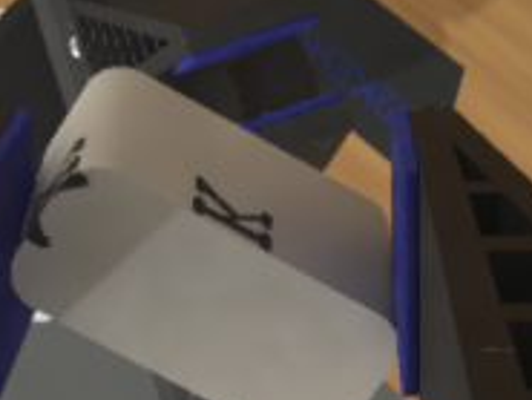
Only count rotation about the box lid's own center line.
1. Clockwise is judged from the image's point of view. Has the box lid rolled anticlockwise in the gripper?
No
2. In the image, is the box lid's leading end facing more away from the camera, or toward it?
Away
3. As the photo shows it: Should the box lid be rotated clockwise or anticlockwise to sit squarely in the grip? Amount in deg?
31.7 deg anticlockwise
